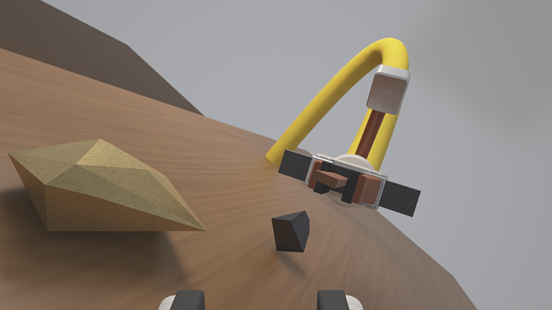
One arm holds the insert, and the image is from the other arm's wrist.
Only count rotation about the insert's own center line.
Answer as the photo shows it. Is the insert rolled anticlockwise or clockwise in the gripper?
clockwise
